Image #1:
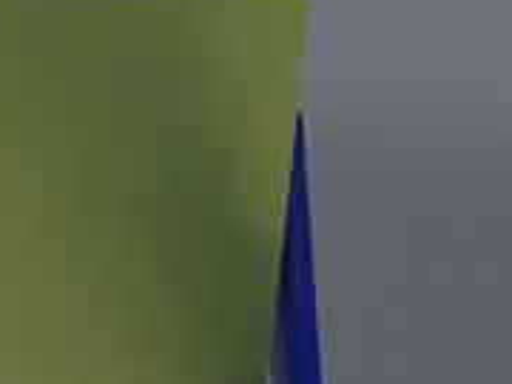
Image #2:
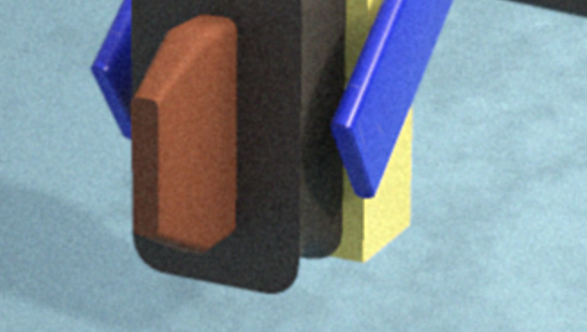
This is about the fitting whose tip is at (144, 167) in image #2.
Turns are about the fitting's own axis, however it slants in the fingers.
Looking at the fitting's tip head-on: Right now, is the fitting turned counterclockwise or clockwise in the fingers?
counterclockwise
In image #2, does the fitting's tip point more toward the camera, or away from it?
toward
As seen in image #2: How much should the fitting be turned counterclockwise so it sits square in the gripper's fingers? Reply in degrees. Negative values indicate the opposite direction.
-5
